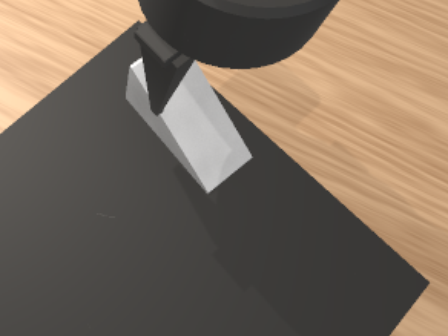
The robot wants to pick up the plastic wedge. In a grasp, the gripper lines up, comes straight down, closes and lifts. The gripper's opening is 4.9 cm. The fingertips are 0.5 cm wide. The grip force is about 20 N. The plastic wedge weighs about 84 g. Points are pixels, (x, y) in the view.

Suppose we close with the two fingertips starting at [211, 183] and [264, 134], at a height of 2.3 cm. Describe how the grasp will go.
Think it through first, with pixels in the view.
Way in: clear.
Between the pads: nothing. They close 1.6 cm short of it.
Answer: The fingers miss it, and close on air.
